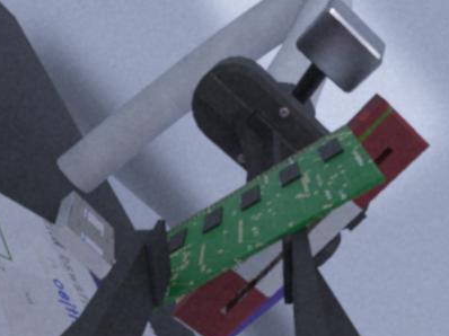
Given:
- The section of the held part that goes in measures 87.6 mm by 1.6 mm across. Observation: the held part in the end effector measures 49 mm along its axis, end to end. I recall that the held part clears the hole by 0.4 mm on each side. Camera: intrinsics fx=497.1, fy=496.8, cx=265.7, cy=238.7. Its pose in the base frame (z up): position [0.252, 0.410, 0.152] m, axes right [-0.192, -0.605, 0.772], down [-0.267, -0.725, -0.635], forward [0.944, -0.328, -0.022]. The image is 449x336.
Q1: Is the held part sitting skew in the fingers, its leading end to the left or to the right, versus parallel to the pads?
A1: Left
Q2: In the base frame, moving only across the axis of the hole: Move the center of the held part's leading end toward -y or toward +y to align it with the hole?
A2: -y
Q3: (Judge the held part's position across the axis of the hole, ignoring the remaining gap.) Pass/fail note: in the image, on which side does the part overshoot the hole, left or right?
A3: Left
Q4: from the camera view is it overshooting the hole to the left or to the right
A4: to the left
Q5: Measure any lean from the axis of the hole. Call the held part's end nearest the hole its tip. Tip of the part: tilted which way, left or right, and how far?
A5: 2° to the left
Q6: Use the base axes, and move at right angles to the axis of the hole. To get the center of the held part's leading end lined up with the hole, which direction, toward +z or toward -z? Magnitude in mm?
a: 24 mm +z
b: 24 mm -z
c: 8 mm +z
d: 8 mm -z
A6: c
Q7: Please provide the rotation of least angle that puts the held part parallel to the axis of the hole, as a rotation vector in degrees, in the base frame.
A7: [1, 0, -3]
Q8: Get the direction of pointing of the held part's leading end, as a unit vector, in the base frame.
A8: [0.97, 0.06, 0.24]
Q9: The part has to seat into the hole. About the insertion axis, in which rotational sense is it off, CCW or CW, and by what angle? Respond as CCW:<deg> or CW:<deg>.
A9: CW:16
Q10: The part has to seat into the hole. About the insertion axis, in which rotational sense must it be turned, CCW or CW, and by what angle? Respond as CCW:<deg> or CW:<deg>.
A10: CCW:16
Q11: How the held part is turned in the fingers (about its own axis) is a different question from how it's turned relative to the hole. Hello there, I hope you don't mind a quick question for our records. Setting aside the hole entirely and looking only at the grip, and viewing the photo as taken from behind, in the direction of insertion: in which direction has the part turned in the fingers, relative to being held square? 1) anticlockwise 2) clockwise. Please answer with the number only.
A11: 1
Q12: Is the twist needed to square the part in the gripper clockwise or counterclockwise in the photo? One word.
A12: clockwise
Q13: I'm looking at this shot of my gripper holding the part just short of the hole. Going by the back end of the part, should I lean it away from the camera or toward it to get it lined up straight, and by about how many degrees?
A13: Toward the camera, 2°
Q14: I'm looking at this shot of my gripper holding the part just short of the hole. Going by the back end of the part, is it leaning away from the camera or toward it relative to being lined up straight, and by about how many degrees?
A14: Away from the camera, 2°
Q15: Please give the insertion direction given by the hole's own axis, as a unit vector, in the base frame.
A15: [0.97, 0.00, 0.25]
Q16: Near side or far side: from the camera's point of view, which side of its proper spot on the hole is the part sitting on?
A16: Near side
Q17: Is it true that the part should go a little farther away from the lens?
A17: Yes
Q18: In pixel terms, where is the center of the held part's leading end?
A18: [232, 193]
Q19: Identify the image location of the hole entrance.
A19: [300, 237]
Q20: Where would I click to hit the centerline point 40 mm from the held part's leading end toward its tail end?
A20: [229, 249]
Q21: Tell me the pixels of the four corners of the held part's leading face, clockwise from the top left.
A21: [134, 250], [339, 127], [341, 131], [137, 254]
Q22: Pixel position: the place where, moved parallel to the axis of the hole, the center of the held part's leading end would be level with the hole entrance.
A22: [233, 188]
